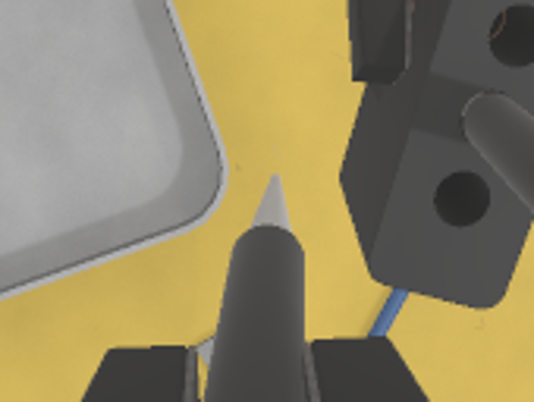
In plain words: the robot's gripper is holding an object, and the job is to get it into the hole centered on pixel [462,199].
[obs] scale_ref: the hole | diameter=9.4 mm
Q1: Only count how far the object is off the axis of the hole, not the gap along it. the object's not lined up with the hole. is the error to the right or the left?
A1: to the left

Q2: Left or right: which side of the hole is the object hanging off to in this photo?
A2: left

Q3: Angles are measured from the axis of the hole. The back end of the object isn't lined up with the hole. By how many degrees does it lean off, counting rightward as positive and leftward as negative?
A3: -3°

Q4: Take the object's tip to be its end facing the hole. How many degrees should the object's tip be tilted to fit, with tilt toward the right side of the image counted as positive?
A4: -3°

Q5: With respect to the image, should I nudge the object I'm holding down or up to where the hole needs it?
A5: down

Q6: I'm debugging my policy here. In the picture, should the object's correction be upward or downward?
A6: Downward
